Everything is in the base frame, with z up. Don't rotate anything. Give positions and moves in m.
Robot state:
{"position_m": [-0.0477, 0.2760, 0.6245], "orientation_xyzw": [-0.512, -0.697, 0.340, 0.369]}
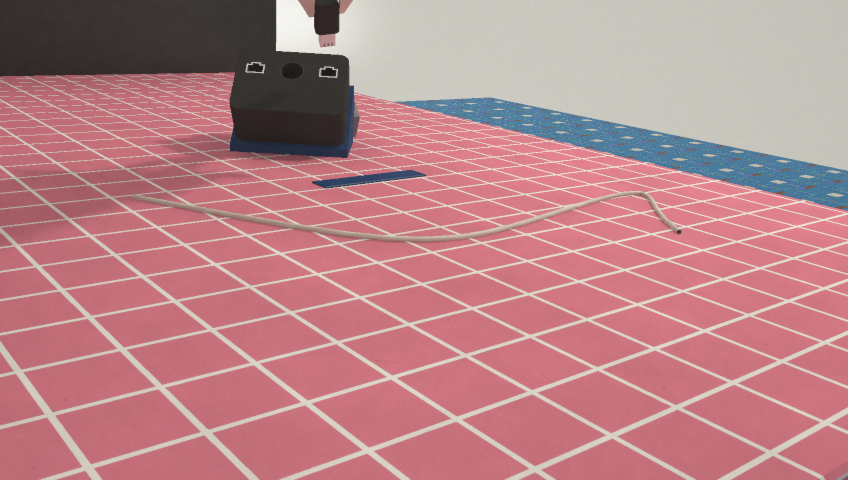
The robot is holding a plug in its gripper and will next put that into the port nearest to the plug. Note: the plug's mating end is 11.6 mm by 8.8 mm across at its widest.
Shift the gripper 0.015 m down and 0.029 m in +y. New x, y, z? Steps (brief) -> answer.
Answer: Now at [-0.0477, 0.2760, 0.6245]
Move by [0.0000, 0.0290, -0.0150]
x: -0.0477 + 0.0000 = -0.0477
y: 0.2760 + 0.0290 = 0.3050
z: 0.6245 - 0.0150 = 0.6095
Answer: [-0.0477, 0.3050, 0.6095]

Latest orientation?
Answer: [-0.512, -0.697, 0.340, 0.369]
